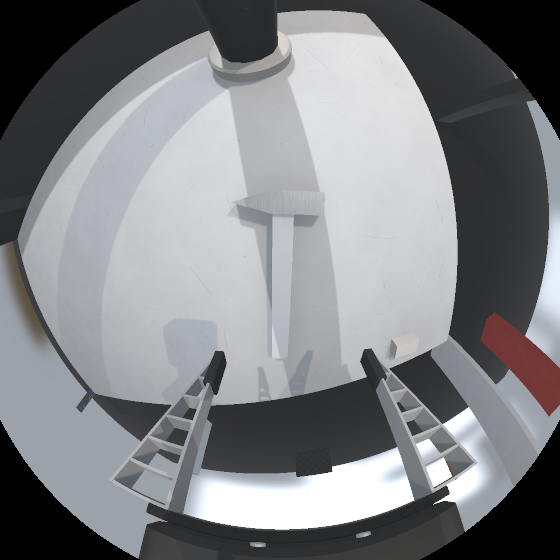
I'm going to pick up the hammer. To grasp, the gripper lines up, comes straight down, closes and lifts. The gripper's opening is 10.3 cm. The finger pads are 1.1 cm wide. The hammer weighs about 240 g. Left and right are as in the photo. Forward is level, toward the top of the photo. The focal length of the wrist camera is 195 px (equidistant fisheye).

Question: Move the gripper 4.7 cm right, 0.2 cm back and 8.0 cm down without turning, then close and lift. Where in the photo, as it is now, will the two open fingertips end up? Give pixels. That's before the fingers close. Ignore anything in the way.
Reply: (286, 309) and (373, 307)

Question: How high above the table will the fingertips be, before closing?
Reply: 0.6 cm

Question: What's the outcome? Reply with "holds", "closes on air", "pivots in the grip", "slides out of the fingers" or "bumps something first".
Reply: bumps something first

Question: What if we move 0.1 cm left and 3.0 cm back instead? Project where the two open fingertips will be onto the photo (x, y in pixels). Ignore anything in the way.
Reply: (230, 382) and (352, 380)

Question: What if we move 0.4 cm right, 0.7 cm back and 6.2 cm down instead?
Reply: (244, 321) and (344, 320)

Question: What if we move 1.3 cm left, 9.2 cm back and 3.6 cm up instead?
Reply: (222, 445) and (332, 446)
